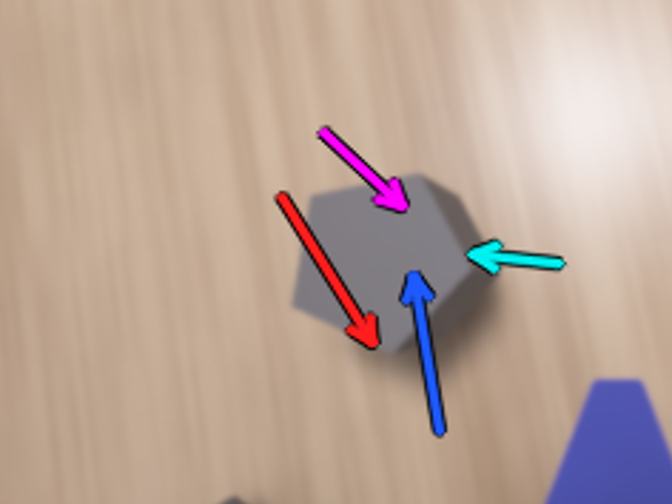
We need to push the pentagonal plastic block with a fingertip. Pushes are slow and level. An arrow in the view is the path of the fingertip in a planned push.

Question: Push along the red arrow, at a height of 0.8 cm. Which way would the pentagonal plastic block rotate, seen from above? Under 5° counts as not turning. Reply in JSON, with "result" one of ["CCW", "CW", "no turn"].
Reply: {"result": "CCW"}

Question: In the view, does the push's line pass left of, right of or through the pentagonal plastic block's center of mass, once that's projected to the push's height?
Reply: Left of it

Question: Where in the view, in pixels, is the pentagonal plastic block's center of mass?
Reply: (404, 261)

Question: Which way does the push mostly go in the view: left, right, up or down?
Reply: down
